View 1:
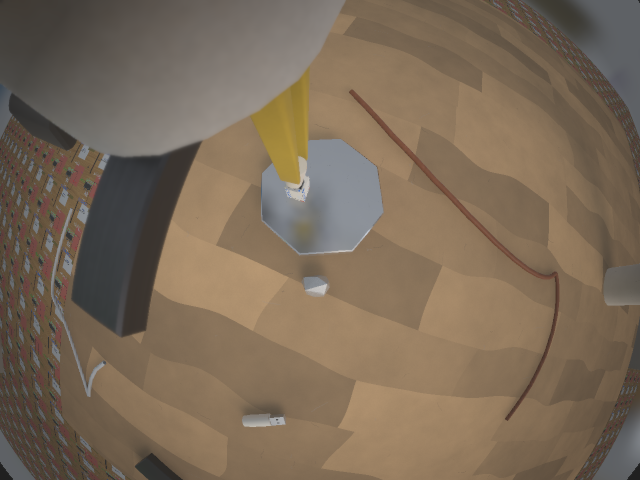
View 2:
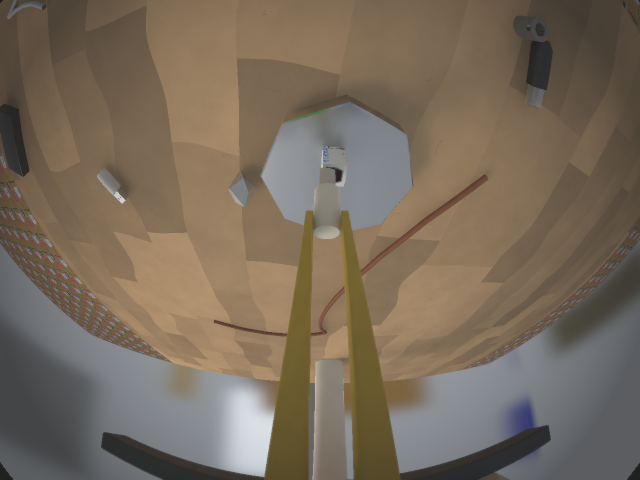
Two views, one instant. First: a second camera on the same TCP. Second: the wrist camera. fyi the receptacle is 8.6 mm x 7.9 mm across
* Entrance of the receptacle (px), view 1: (296, 181)
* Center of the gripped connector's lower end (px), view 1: (293, 185)
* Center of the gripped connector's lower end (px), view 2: (327, 173)
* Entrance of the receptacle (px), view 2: (334, 175)
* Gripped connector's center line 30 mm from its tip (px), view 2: (326, 221)
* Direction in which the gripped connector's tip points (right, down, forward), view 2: [0.03, -0.82, 0.58]
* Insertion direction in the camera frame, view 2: [0.00, -0.71, 0.70]
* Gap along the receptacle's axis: 1 mm
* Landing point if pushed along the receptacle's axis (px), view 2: (327, 172)
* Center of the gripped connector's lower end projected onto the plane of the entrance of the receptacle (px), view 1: (293, 185)

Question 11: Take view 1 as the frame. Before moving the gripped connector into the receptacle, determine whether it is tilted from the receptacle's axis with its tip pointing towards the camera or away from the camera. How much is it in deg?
Unclear from this view: somewhere between 7° towards and 21° away. I'd look again from closer, or from another side.

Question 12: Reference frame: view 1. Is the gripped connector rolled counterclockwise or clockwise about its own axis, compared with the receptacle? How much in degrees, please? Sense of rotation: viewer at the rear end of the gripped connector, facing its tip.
Counterclockwise, 4°

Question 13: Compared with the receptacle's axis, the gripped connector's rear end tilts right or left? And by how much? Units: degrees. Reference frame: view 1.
Hard to tell from this view: somewhere between 14° left and 14° right. A closer look or another angle would help.

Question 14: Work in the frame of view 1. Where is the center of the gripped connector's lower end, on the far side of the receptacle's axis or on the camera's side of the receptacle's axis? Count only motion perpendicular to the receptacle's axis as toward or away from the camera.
Camera's side

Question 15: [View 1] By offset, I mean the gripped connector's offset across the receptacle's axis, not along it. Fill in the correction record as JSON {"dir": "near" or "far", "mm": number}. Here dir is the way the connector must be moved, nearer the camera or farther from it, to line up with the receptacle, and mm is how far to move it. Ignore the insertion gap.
{"dir": "far", "mm": 2}

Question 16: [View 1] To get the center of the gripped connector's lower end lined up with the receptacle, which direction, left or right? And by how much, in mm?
Right, 3 mm

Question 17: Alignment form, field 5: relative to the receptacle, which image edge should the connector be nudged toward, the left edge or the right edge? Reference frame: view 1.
Right edge

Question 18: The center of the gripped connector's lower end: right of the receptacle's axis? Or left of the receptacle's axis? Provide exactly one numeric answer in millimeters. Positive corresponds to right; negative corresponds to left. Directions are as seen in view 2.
-3
